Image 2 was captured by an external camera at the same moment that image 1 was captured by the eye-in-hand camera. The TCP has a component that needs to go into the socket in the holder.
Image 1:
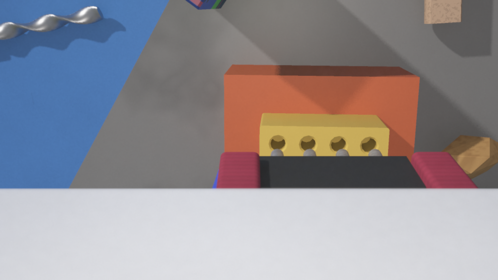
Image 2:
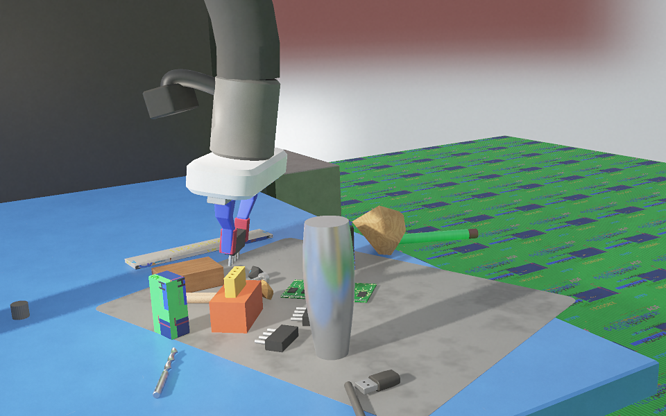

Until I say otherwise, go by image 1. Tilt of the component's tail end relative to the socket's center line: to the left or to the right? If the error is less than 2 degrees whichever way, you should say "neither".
Right
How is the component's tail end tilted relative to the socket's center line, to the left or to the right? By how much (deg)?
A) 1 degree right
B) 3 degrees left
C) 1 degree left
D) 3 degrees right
D
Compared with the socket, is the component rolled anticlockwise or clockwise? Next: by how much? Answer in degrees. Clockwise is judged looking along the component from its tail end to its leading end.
0 degrees
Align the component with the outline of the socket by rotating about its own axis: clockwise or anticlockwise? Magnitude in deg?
0 degrees
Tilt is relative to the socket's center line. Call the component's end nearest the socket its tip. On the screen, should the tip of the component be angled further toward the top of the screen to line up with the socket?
No
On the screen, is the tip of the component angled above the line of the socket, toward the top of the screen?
Yes
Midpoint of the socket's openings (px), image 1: [323, 144]
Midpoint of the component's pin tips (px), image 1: [325, 154]
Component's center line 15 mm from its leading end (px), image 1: [334, 181]
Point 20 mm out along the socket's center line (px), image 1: [330, 166]
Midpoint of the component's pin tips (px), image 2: [233, 261]
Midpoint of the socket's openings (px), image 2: [234, 272]
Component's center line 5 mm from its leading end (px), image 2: [234, 256]
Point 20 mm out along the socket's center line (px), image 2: [232, 251]
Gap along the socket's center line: 9.9 mm
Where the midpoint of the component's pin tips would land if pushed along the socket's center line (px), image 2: [234, 272]
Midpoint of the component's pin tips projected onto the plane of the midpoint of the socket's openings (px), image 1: [322, 144]
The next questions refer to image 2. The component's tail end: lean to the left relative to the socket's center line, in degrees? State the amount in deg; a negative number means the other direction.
-9
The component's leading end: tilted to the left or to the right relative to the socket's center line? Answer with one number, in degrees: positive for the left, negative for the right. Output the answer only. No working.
9
